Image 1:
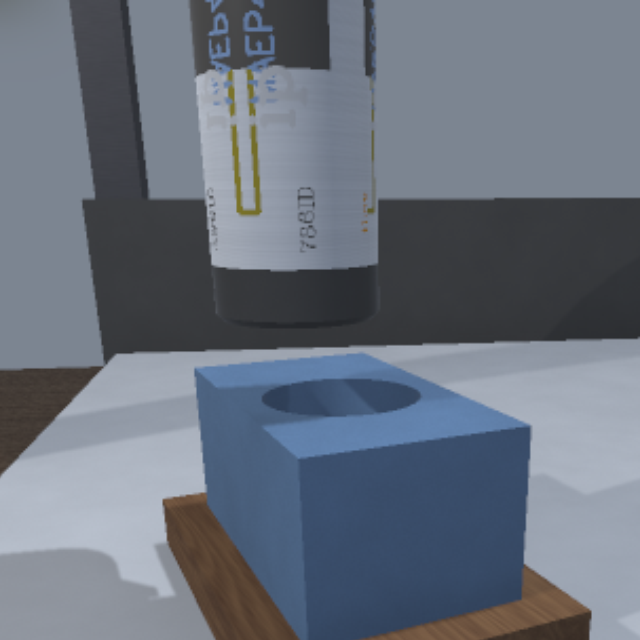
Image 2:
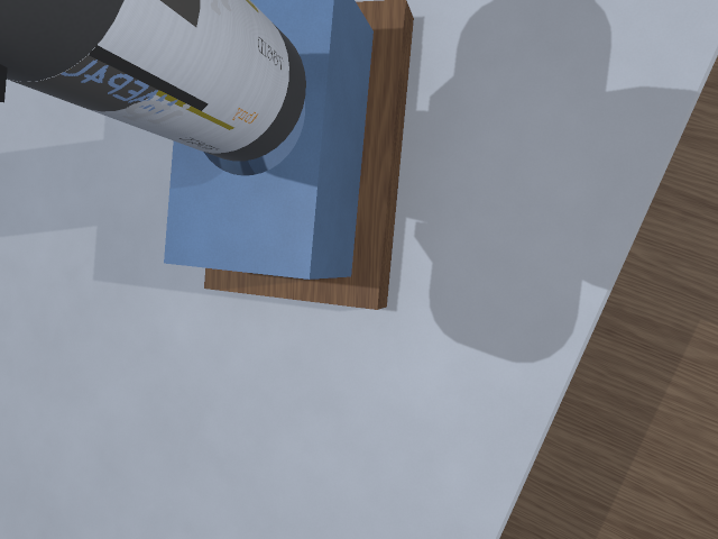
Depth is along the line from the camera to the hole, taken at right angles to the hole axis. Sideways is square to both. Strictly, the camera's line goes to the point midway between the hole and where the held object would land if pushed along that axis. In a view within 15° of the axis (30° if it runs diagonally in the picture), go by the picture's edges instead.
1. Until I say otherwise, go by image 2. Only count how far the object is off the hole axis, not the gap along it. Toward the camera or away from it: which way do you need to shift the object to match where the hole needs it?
Away
